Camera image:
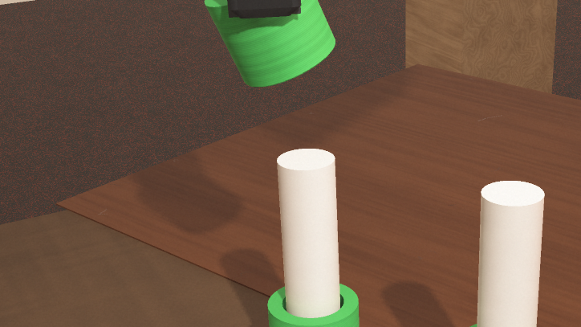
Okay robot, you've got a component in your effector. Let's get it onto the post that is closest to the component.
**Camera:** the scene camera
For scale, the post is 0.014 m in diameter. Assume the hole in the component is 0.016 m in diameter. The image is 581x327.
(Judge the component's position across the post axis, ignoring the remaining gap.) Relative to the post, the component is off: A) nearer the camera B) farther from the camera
B

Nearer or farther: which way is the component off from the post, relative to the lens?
Farther

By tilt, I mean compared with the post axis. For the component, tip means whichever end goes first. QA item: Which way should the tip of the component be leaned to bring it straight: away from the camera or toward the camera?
The tip should be leaned 4° toward the camera.

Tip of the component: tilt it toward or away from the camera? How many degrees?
Toward, 4°

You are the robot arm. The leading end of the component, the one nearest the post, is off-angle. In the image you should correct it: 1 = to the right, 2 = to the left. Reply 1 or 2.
2

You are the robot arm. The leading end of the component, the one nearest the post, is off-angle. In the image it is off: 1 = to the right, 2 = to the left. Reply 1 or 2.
1

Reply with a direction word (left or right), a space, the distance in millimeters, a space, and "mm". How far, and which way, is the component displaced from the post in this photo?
left 2.5 mm
